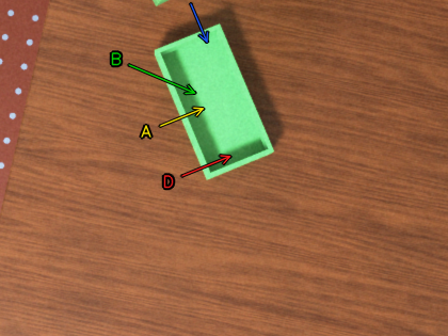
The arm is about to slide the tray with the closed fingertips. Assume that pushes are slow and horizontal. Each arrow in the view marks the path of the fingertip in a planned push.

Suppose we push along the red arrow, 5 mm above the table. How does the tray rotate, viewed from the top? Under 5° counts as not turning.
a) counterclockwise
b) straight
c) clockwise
a
